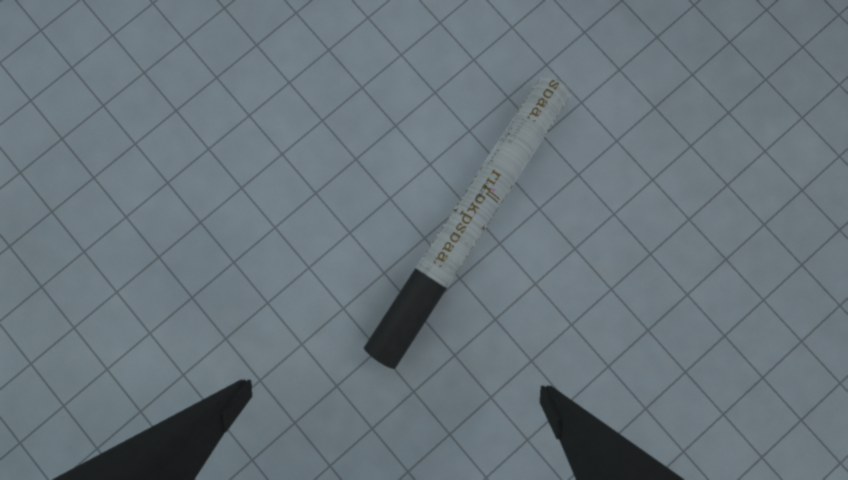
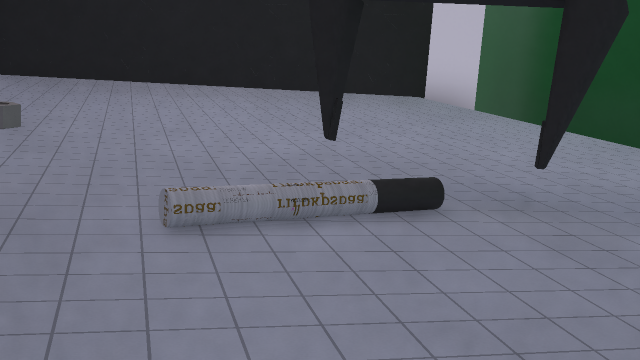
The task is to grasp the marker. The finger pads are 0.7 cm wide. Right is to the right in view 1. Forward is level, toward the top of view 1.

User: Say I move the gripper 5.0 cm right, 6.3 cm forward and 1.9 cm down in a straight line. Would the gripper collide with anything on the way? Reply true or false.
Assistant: false
